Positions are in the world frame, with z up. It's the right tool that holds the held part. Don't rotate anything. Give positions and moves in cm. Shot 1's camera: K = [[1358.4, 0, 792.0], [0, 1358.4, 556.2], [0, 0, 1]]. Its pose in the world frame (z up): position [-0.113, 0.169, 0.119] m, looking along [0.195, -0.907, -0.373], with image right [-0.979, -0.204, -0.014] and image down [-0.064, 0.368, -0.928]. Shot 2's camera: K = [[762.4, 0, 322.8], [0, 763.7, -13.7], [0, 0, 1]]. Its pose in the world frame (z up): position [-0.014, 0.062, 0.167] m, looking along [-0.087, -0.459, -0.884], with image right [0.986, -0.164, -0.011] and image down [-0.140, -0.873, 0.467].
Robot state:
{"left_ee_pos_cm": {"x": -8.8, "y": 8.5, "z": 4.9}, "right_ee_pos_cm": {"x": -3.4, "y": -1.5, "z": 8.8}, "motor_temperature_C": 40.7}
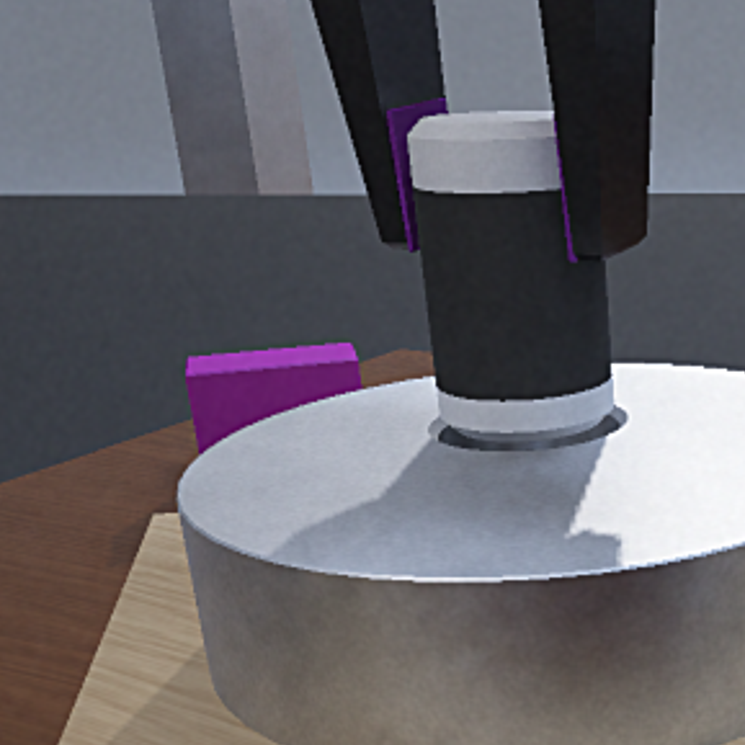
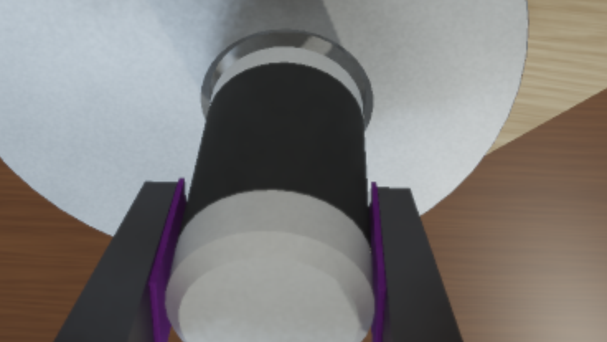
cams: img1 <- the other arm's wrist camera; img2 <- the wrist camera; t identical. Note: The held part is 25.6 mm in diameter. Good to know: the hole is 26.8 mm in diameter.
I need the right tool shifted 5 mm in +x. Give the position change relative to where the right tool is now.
{"x": 0.5, "y": 0.0, "z": 0.0}

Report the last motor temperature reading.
40.7 C
